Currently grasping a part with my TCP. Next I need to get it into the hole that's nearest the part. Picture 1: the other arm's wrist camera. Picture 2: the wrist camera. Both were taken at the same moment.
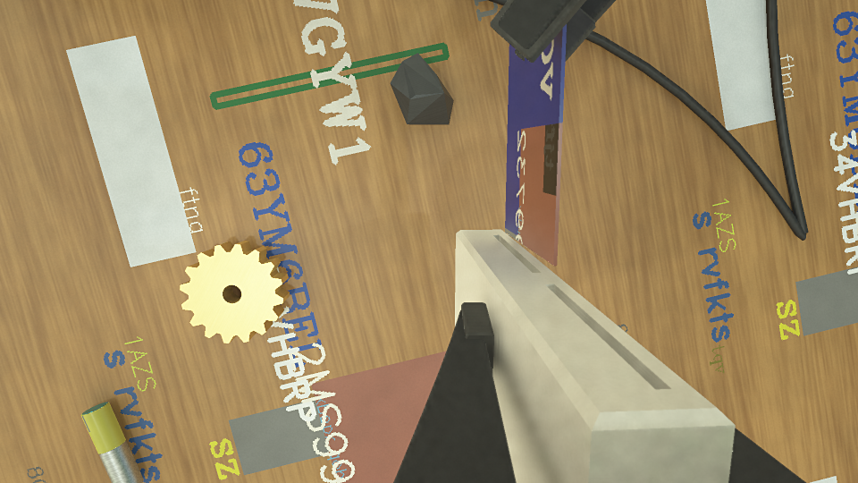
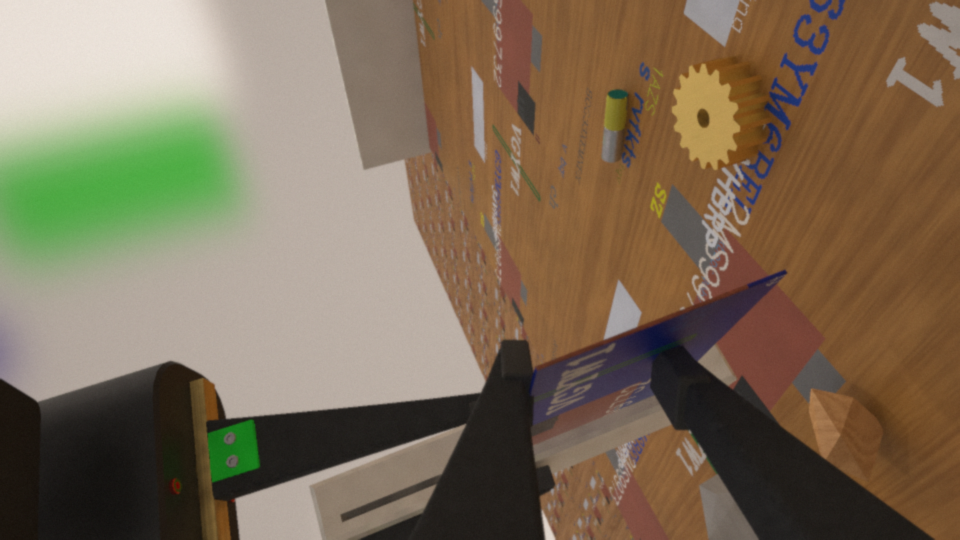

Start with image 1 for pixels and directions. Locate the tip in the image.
[526, 246]
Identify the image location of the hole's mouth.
[513, 250]
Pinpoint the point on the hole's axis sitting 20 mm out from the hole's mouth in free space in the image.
[515, 187]
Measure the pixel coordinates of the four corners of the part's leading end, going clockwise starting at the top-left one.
[505, 233], [508, 233], [555, 264], [551, 264]
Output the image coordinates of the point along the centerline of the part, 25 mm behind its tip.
[529, 160]
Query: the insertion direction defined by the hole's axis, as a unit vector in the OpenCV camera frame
[0.00, 0.98, 0.19]
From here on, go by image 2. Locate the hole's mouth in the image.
[619, 405]
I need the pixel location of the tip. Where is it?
[592, 419]
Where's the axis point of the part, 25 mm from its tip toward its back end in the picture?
[607, 399]
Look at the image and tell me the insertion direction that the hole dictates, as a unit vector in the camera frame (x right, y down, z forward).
[0.03, 0.44, 0.90]
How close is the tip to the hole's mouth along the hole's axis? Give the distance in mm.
3.6 mm
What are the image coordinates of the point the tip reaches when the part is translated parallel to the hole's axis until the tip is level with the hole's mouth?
[591, 421]
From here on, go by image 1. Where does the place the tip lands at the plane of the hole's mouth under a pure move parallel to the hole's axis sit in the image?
[526, 258]
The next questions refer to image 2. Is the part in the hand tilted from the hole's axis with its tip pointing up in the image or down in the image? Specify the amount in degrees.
0°
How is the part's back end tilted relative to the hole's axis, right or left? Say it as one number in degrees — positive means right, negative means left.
+1
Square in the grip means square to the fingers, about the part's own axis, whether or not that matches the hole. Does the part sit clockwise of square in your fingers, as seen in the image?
No
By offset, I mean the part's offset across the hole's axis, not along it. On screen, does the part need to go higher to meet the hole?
Yes
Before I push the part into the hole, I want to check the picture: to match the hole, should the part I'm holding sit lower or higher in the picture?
higher
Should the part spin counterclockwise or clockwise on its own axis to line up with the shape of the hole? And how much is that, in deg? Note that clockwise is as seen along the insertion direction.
0°
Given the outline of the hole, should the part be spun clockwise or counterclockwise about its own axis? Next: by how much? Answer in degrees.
0°
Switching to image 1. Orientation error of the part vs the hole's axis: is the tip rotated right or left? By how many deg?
0°
